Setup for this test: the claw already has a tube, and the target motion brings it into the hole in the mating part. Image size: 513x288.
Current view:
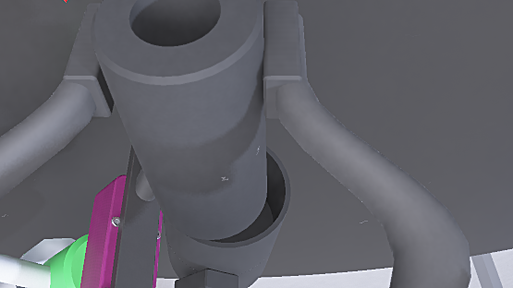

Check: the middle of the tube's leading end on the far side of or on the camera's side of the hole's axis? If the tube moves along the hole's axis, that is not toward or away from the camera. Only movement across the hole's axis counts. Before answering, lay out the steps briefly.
Leading end at [211, 188], hole at [225, 186]
Gap along the axis ≈ 9.3 mm
Pushed straight in, it lands at [210, 202]
Its miss has a component of 17.8 px towards the camera
Scale that way ≈ 3.02 px/mm
Offset = 17.8 / 3.02 = 5.9 mm
=> camera's side
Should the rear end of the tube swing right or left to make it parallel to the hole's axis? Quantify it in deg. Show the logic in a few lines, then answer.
Leading end at [211, 188]
50 mm back along its center line: [186, 73]
If it were straight, that would be at [220, 74]
The difference has a component of 33.9 px left
At about 5.1 px/mm, that's 33.9 / 5.1 = 6.6 mm
Its rear end leans asin(6.6 / 50) = 8° that way, so its leading end points right
=> 8° right
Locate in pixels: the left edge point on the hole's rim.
[165, 179]
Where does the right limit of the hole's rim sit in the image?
[285, 191]
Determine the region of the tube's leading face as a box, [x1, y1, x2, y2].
[157, 142, 266, 239]
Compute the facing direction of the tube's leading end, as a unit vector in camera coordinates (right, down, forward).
[-0.01, 0.69, 0.73]
